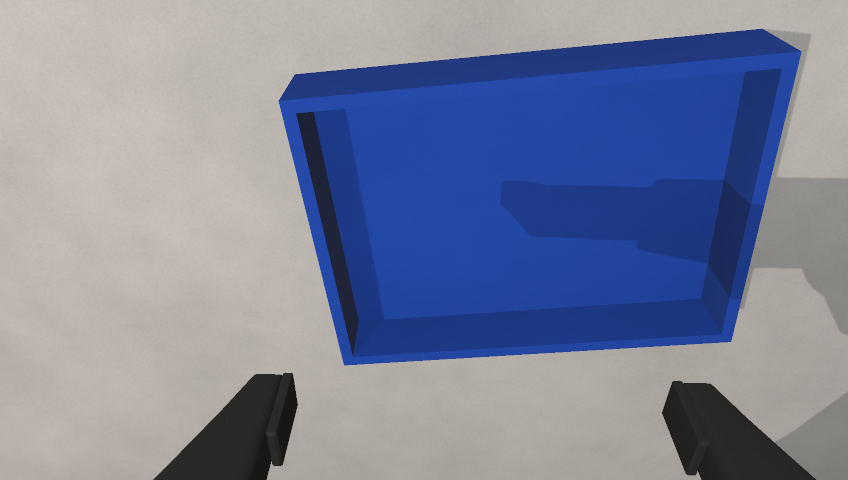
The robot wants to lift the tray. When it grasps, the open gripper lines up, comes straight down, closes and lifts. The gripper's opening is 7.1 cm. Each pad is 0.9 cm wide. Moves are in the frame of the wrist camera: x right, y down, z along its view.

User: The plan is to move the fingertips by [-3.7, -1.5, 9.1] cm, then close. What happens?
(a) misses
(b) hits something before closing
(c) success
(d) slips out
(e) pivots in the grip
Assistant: c

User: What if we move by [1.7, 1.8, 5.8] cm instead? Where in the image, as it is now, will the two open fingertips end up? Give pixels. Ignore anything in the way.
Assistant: [398, 401] and [645, 406]

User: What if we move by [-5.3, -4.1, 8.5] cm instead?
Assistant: [191, 202] and [403, 206]

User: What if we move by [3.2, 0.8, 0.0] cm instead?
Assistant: [461, 430] and [832, 438]

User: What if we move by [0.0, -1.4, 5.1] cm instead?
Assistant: [335, 291] and [591, 296]
